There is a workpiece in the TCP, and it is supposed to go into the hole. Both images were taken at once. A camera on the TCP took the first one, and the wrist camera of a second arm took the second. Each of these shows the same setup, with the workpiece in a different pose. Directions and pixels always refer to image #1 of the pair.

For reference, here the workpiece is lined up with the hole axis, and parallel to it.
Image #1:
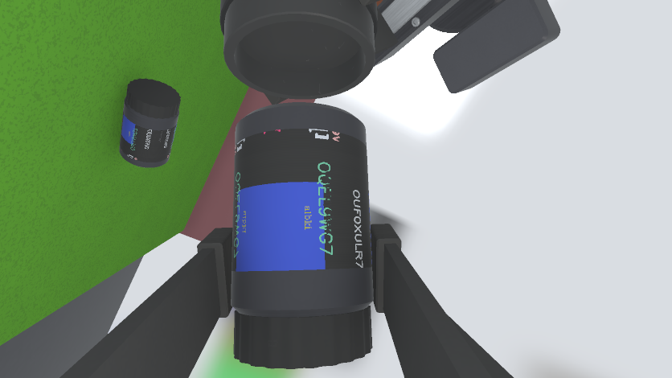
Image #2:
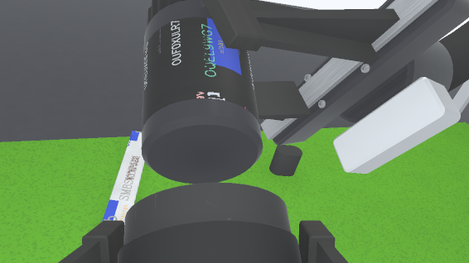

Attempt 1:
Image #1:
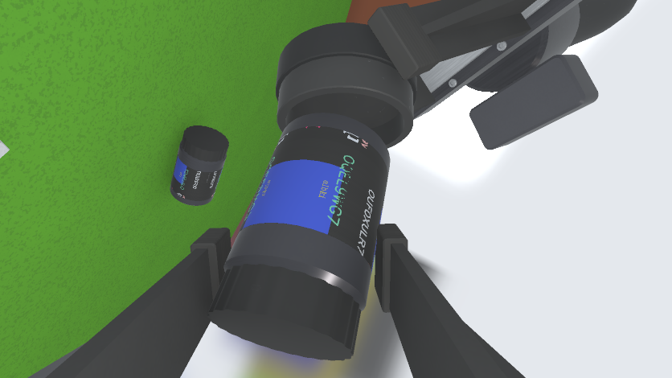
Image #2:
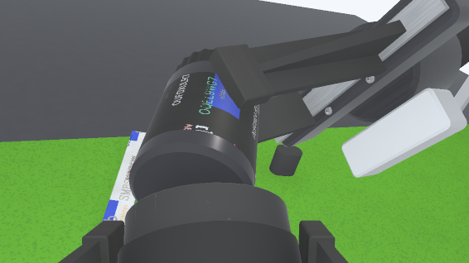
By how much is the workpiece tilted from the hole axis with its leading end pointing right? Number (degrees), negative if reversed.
10

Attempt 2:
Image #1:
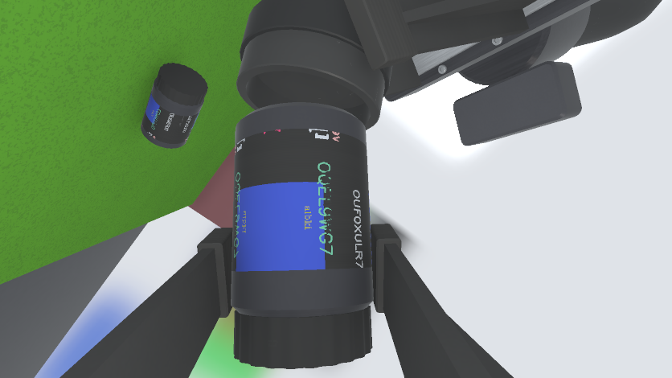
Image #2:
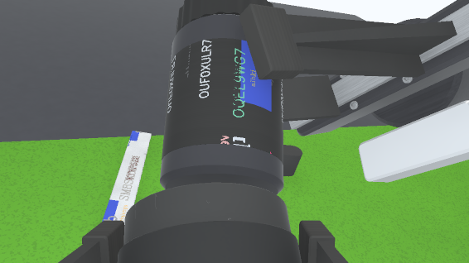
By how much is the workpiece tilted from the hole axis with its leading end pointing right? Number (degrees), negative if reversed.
-12

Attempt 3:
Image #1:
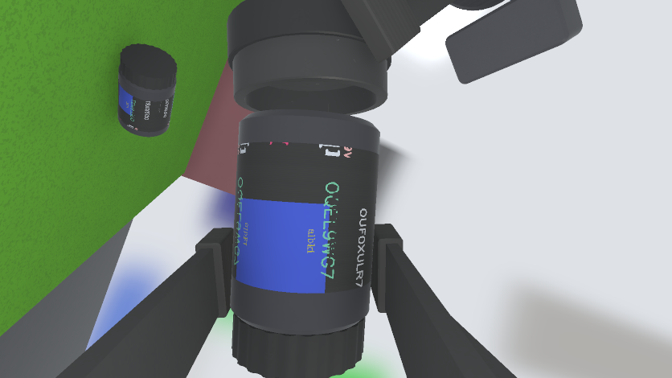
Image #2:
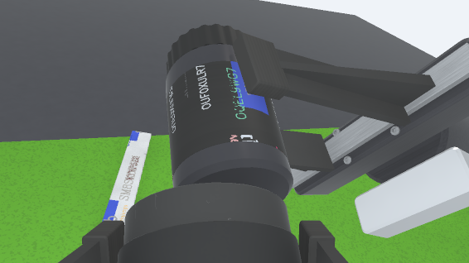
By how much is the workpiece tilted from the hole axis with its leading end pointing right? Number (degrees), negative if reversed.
5

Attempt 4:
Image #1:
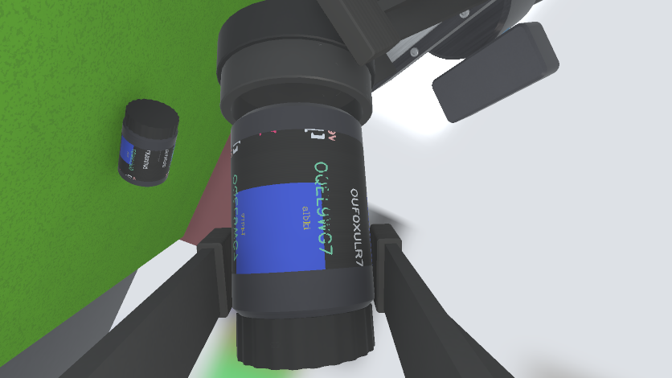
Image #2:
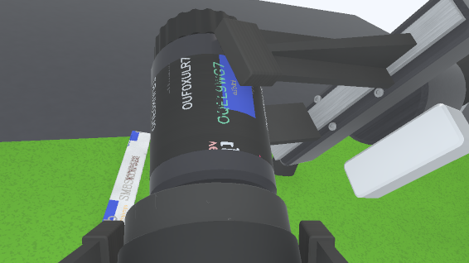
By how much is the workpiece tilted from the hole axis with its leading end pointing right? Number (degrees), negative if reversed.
-2

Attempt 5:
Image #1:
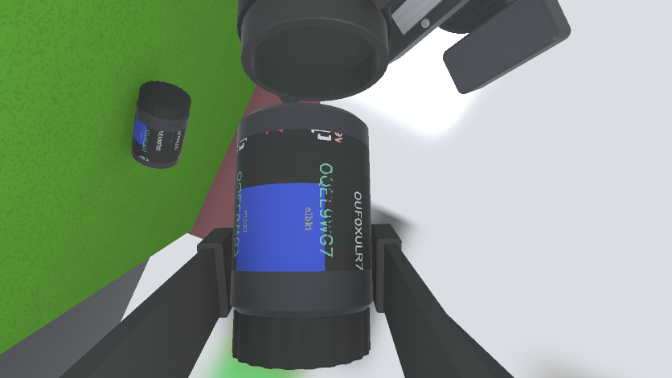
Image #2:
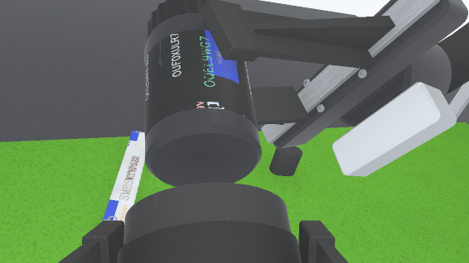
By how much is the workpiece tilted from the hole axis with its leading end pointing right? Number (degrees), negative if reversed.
1
